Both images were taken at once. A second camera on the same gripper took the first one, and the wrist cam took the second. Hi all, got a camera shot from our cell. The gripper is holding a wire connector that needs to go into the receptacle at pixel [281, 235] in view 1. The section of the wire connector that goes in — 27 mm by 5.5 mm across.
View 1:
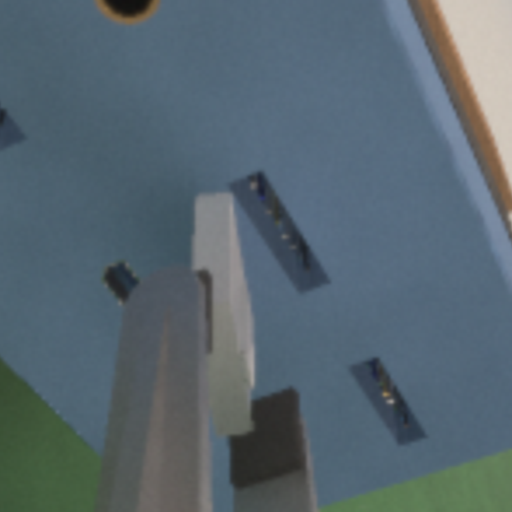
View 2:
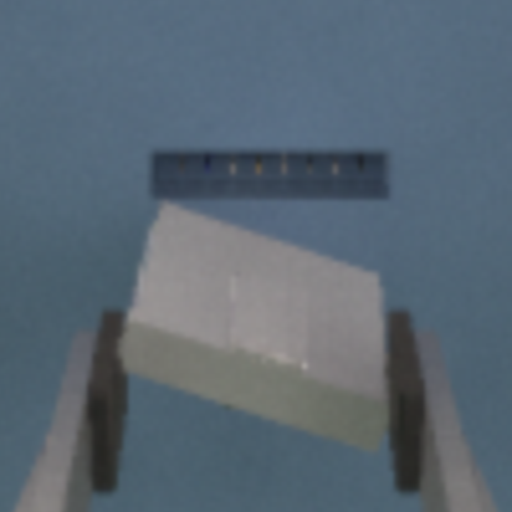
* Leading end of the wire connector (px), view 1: x=224, y=256
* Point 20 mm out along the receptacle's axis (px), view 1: x=287, y=323
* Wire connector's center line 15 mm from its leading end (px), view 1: x=223, y=319
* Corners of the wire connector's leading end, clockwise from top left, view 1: x=196, y=194, x=230, y=191, x=250, y=312, x=219, y=315
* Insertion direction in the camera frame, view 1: [-0.04, -0.66, 0.75]
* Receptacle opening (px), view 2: x=271, y=175
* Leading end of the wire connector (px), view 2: x=263, y=256
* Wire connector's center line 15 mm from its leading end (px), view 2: x=258, y=326
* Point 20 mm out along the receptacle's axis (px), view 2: x=271, y=262
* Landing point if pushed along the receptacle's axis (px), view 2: x=263, y=253
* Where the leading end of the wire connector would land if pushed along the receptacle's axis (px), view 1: x=224, y=253

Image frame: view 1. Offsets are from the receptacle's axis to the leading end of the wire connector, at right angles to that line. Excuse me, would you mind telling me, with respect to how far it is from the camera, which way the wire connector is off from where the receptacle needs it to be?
Too far from the camera

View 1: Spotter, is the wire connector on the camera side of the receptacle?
No

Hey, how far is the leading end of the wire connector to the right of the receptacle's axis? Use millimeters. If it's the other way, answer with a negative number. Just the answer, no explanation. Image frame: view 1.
-9.7

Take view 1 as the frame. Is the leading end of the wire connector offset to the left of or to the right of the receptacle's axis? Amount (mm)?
9.7 mm left

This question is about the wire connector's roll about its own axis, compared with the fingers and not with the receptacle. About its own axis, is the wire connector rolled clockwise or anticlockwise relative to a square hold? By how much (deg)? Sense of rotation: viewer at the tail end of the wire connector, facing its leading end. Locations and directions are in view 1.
20° clockwise

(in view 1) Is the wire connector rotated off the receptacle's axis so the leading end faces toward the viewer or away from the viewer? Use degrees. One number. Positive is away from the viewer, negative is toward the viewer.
+2

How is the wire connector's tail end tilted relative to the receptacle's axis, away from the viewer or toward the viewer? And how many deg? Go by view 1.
2° toward

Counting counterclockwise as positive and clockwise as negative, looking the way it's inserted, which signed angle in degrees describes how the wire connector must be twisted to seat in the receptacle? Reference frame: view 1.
20°

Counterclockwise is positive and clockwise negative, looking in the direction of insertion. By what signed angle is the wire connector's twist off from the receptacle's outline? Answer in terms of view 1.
-20°
